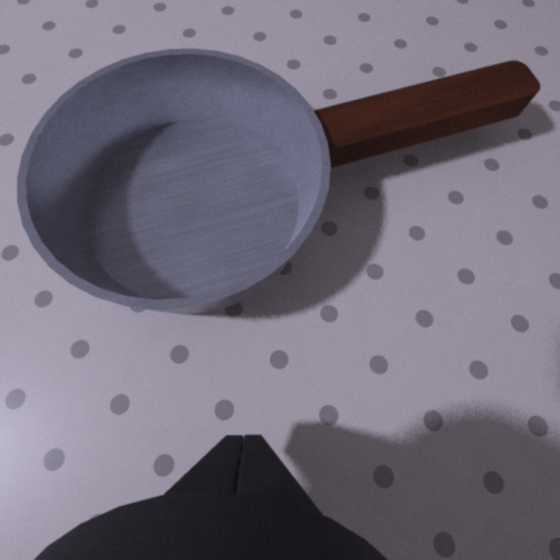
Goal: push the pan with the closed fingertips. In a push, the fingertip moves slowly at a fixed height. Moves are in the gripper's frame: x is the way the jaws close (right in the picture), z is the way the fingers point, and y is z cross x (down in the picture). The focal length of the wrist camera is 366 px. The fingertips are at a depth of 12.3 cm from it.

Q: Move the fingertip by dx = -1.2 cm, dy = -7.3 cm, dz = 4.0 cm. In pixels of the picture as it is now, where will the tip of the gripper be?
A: [217, 228]

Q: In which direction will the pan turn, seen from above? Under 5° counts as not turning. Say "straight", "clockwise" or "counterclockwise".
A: straight

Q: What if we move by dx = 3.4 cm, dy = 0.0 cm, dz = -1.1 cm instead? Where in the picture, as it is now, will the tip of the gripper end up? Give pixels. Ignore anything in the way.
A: [350, 469]

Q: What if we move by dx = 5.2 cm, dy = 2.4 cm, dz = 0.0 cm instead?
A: [395, 510]

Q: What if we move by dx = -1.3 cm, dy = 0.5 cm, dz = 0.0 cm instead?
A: [205, 464]
